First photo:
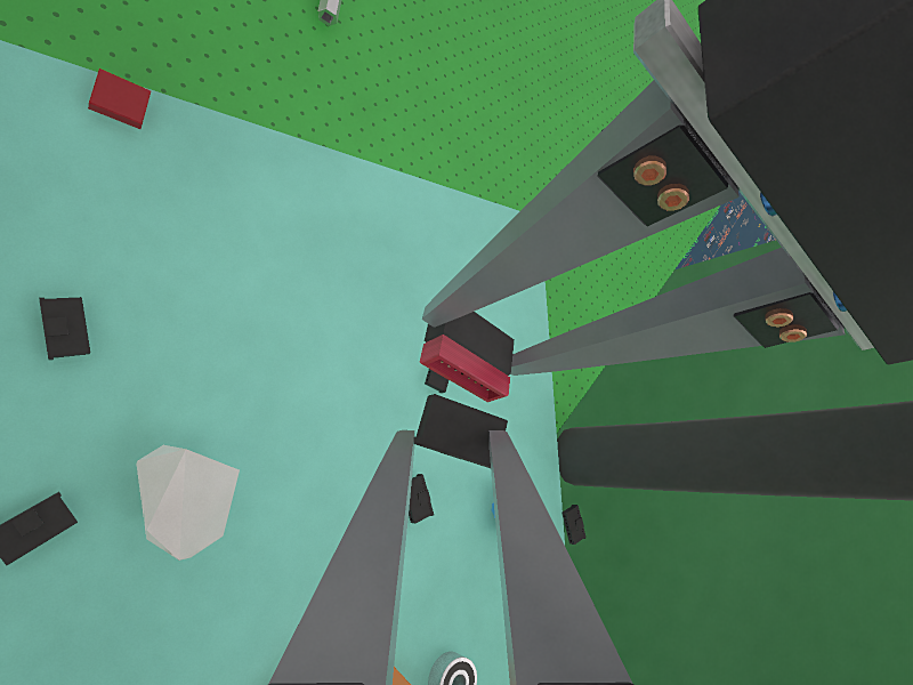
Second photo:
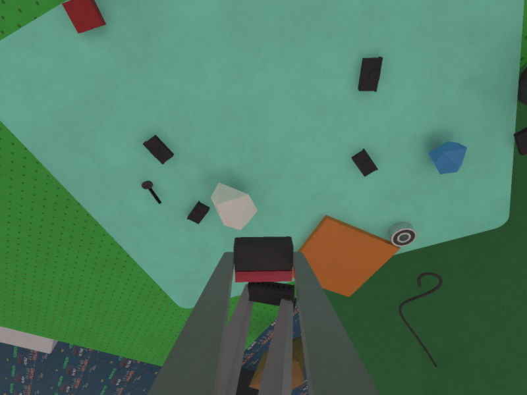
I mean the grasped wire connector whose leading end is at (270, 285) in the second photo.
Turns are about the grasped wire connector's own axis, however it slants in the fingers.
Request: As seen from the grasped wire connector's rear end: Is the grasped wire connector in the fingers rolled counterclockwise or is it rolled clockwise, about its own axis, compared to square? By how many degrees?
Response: 25° clockwise
